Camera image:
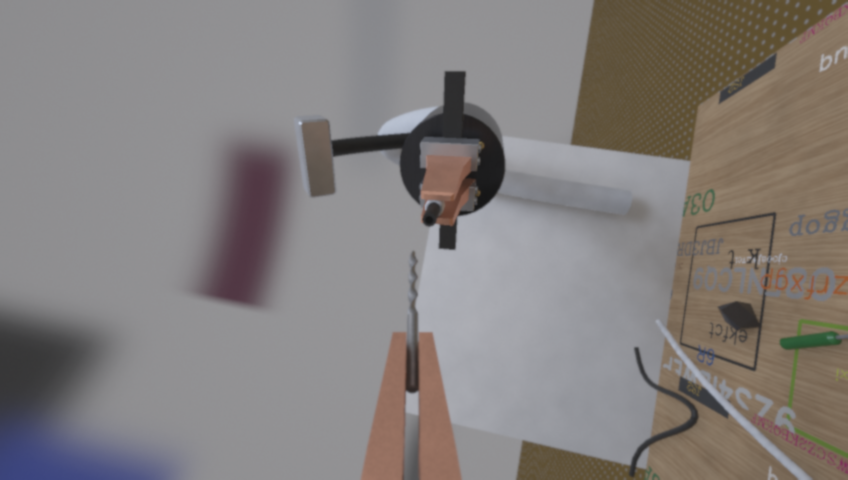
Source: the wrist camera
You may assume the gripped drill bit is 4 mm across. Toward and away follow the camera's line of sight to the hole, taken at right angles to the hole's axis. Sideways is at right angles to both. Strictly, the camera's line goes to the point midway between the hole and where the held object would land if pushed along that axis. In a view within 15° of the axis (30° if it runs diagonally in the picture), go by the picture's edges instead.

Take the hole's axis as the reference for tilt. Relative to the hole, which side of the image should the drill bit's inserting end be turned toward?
Right

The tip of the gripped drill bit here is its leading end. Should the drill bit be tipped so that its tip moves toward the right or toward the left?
Its tip should move toward the right.

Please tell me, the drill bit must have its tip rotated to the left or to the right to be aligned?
To the right.

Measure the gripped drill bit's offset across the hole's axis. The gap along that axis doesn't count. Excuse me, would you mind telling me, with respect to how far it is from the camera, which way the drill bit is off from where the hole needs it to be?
Too far from the camera

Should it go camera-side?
Yes.

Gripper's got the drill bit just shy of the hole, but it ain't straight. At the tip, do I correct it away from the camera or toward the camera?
Away

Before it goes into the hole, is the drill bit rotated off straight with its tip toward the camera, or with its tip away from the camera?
It's rotated with its tip toward the camera.

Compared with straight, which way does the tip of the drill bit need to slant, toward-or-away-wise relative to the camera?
Away from the camera
